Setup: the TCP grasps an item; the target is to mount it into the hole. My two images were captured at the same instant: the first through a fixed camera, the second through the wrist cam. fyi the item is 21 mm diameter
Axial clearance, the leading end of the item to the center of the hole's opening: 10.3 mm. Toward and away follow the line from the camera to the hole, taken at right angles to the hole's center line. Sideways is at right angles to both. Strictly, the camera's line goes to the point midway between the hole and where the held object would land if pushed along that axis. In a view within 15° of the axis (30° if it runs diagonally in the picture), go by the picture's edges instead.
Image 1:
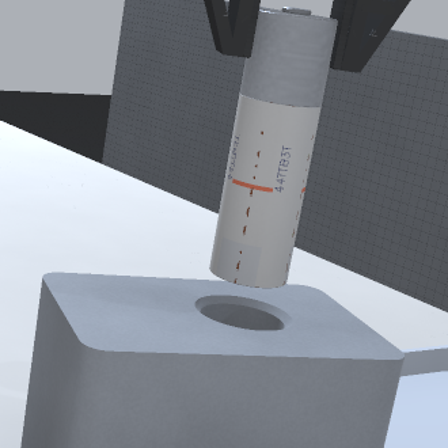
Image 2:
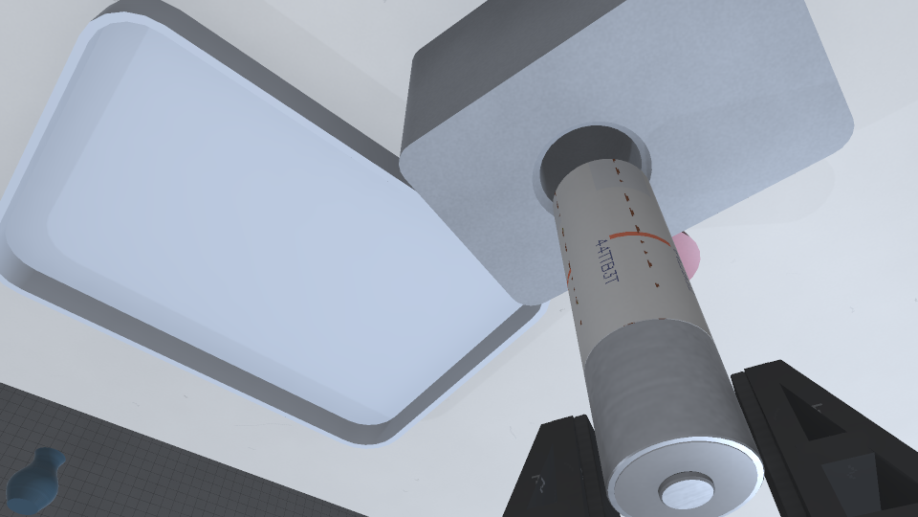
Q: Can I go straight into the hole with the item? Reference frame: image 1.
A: Yes. It's lined up and straight, so push it straight in.
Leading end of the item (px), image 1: (247, 275)
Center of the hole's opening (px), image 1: (243, 312)
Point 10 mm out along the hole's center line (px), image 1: (249, 277)
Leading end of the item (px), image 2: (601, 200)
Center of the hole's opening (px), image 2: (591, 175)
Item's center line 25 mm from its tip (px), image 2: (623, 275)
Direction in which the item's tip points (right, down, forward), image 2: [0.00, -0.61, 0.79]
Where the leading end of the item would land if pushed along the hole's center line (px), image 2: (594, 175)
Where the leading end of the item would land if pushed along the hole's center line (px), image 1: (241, 311)
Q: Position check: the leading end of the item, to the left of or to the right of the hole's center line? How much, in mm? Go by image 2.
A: Right, 1 mm
